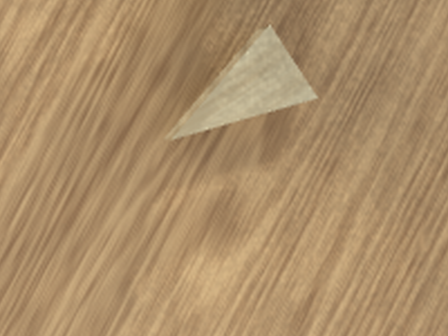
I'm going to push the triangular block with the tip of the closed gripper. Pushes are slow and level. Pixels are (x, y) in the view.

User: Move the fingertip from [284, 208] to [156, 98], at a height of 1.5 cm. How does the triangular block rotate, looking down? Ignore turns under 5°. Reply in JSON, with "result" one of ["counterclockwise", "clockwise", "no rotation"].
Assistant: {"result": "clockwise"}
